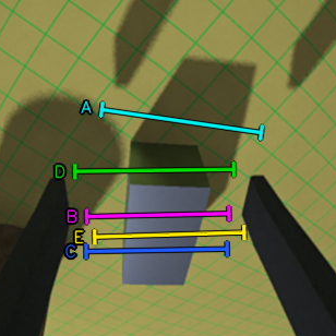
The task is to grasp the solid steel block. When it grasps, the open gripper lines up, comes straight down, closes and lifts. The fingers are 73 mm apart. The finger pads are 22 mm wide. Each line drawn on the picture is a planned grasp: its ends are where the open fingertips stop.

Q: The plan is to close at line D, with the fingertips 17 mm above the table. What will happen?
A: It's held firmly, and lifts cleanly.
